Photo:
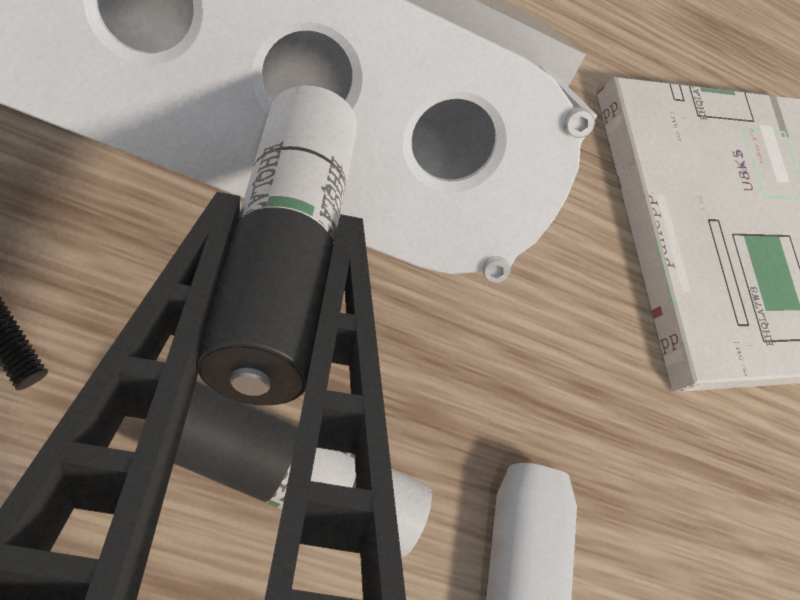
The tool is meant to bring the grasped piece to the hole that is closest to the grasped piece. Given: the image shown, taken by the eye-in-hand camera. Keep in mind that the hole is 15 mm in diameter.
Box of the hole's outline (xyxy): [261, 31, 353, 122]
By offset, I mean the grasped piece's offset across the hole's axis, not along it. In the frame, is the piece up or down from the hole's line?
It's down from the line in the frame.
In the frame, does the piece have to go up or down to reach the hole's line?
It has to go up in the frame.
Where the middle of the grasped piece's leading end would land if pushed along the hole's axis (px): [313, 110]
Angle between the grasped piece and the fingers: 0 degrees
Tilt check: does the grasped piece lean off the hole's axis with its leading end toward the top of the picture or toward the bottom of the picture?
Up
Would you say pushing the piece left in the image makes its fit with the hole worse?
No
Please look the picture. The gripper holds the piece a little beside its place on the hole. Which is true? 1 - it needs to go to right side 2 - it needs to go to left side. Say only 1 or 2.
2
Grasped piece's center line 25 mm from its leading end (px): [286, 233]
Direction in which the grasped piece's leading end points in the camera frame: [0.10, -0.77, 0.62]
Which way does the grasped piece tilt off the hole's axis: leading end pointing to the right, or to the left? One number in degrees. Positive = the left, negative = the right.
-11
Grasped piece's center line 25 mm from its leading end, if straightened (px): [315, 173]
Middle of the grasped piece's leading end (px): [313, 120]
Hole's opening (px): [307, 78]
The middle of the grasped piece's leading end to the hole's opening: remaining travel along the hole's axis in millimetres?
Unclear from nearly end-on: roughly 1 to 17 mm. A side view would help.
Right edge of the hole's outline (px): [353, 77]
